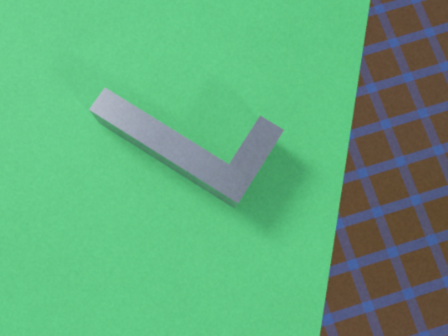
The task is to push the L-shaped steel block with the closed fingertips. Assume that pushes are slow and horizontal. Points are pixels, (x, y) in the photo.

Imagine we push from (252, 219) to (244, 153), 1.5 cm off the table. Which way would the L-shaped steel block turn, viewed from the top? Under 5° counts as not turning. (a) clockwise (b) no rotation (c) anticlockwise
c
